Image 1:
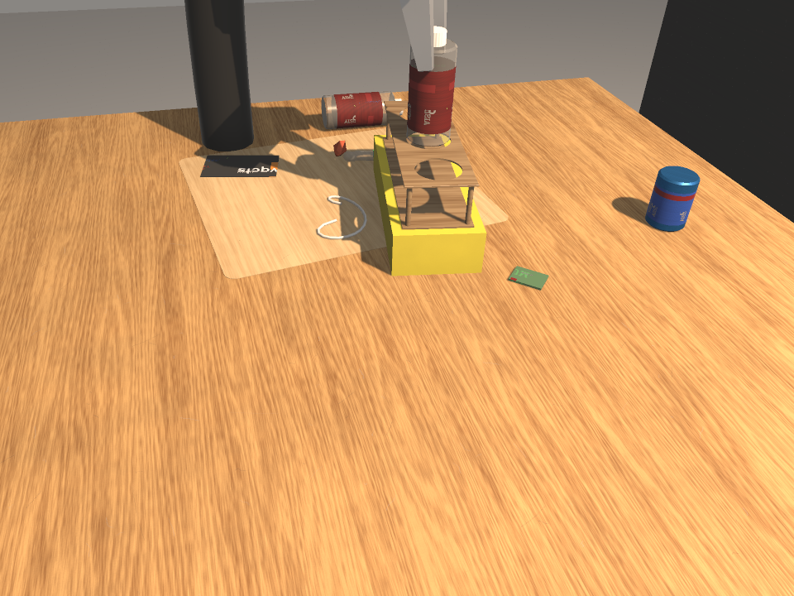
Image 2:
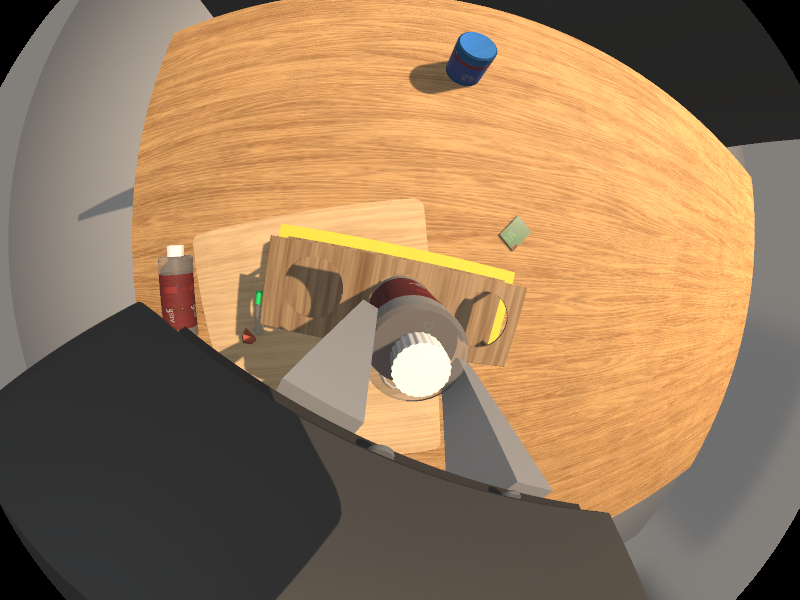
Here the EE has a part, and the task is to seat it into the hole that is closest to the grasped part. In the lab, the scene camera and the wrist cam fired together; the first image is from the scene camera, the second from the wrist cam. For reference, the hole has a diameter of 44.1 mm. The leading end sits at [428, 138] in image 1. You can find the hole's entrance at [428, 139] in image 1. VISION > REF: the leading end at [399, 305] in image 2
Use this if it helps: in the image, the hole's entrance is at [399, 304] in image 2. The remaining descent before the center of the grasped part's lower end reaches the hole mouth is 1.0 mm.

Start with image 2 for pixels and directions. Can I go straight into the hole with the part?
Yes. It's lined up and straight, so slide it straight in.
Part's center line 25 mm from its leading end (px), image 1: [429, 114]
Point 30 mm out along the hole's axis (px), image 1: [430, 110]
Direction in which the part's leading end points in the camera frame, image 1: [-0.03, 0.79, 0.61]
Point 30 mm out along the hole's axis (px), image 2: [403, 315]
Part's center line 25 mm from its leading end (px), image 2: [402, 314]
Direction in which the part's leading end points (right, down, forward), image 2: [-0.08, -0.19, 0.98]
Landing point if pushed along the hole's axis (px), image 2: [399, 305]
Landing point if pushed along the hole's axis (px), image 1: [428, 139]
